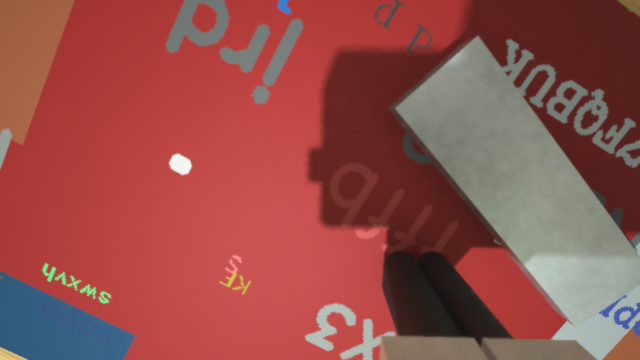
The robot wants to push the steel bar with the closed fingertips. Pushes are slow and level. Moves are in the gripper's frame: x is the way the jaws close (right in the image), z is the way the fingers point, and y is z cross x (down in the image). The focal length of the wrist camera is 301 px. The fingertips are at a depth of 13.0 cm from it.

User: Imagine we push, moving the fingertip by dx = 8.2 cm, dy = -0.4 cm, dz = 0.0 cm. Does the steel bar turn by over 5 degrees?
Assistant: Yes
